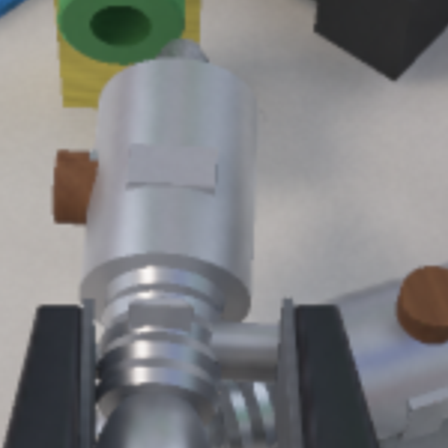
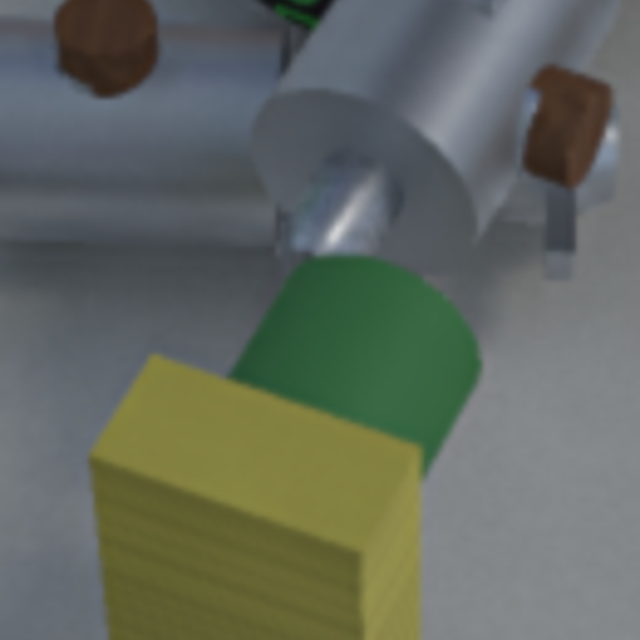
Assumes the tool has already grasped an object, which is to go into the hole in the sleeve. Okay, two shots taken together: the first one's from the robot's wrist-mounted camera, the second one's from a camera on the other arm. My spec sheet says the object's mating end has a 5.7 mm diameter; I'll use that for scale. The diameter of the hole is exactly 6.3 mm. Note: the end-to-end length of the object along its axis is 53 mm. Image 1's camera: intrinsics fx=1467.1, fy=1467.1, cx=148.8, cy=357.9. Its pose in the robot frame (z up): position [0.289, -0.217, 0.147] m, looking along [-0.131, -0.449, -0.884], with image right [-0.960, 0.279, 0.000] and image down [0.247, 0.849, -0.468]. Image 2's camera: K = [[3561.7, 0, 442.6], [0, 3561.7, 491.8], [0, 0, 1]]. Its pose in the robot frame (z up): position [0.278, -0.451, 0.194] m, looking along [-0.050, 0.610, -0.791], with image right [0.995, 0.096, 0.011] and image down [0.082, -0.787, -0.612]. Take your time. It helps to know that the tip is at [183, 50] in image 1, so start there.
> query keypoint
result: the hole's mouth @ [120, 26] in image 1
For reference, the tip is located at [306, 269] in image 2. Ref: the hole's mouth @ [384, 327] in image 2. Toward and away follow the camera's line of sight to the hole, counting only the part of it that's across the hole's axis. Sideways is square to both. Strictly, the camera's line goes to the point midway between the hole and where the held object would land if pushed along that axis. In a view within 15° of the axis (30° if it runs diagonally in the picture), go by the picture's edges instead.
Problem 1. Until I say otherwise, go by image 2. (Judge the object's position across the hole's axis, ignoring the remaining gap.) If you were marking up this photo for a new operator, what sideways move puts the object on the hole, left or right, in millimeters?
Right, 6 mm
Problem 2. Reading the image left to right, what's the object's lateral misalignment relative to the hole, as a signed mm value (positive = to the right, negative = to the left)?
-6 mm
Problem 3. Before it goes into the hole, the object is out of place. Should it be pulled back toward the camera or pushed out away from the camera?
Pulled back
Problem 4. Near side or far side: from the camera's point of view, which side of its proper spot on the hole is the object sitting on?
Far side
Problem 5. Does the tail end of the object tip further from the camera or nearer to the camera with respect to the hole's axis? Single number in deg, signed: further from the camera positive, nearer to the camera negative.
-2
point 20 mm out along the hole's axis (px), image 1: [112, 189]
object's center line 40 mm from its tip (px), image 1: [157, 402]
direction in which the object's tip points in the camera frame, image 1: [0.07, -0.87, 0.48]
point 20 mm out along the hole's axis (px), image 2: [513, 107]
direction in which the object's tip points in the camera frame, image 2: [-0.43, 0.72, -0.54]
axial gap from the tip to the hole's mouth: 3 mm
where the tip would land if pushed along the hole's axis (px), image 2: [288, 299]
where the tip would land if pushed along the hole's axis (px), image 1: [183, 30]
